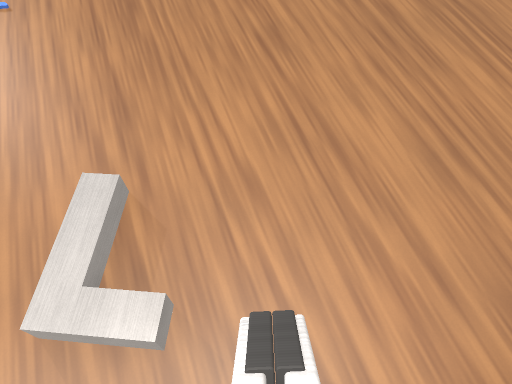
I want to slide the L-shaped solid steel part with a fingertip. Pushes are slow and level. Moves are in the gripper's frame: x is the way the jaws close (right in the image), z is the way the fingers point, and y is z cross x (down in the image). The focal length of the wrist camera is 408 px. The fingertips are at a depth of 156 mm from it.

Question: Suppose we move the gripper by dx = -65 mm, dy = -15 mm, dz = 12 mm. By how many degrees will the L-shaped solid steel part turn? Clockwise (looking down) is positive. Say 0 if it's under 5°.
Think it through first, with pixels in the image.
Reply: The push goes from (273, 336) to (112, 294).
In the image, it goes mostly left.
The center of mass is at (94, 271). Projected to the push's height, it's at (91, 268).
The push's line passes below the center of mass.
Pushing left, below the center of mass, turns it clockwise.
Answer: 13
